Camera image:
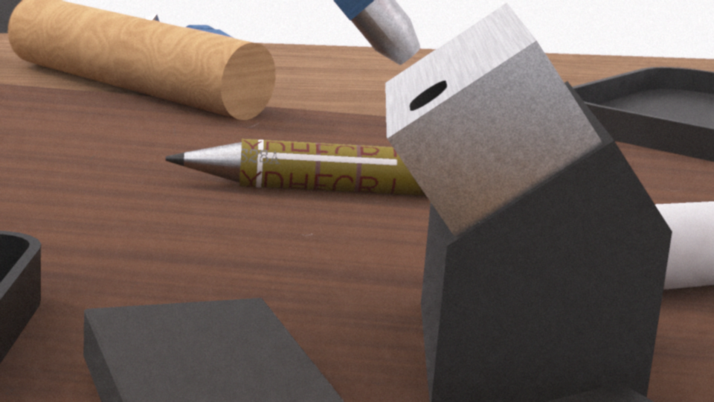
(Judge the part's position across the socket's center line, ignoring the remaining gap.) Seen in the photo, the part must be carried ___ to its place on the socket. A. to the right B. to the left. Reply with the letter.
B
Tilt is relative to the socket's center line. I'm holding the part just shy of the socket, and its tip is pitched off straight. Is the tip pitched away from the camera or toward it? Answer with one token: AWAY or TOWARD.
TOWARD
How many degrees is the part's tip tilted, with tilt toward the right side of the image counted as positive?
6°
